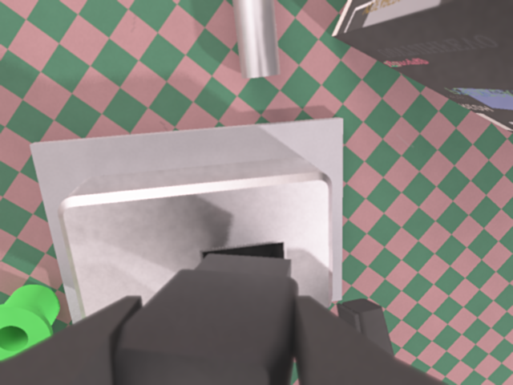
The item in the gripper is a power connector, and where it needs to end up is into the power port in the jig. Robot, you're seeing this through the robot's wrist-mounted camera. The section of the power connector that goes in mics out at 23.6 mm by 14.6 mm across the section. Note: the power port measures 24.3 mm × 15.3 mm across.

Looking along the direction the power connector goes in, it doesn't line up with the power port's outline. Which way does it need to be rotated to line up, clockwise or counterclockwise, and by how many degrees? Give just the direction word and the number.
counterclockwise 4
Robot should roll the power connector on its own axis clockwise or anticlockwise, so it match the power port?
anticlockwise
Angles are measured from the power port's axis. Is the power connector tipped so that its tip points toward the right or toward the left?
Its tip points toward the right.
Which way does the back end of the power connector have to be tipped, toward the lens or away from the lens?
Away from the lens
